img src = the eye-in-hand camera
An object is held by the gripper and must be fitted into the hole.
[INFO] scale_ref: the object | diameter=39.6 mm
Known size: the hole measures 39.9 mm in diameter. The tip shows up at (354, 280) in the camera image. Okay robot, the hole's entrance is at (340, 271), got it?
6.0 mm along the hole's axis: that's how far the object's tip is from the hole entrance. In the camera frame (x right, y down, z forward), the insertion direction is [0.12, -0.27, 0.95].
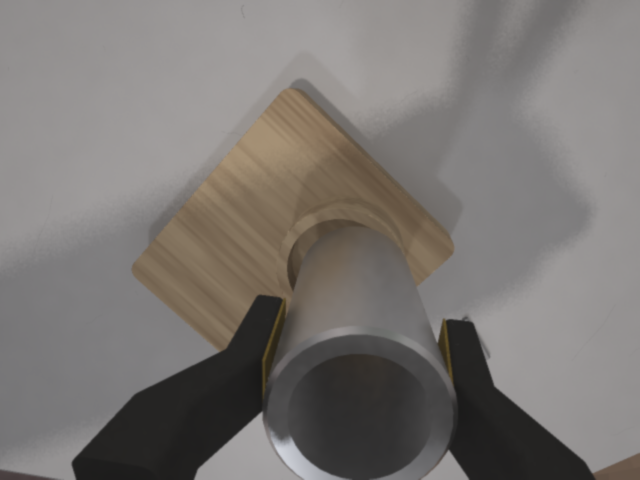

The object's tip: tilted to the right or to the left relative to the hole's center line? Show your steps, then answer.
Tip at (354, 280)
50 mm back along its center line: (356, 345)
If it were straight, that would be at (343, 347)
The difference has a component of 12.6 px to the right
At about 3.83 px/mm, that's 12.6 / 3.83 = 3.3 mm
Its back end leans asin(3.3 / 50) = 4° that way, so its tip points to the left
Final answer: Left
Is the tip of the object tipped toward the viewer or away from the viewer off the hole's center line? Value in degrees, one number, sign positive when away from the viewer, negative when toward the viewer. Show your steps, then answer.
Tip at (354, 280)
50 mm back along its center line: (356, 345)
If it were straight, that would be at (343, 347)
The difference has a component of 4.7 px toward the viewer
At about 3.43 px/mm, that's 4.7 / 3.43 = 1.4 mm
Its back end leans asin(1.4 / 50) = 2° that way, so its tip points away from the viewer
Final answer: 2
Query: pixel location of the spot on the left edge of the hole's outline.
(287, 260)
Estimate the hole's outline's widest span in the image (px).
108 px
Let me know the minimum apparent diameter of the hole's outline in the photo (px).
101 px
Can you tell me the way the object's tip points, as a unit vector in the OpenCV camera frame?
[0.05, -0.26, 0.96]
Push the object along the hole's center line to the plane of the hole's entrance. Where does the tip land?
(355, 274)
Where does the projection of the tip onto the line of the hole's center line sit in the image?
(338, 277)
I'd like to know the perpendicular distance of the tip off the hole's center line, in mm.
5.7 mm
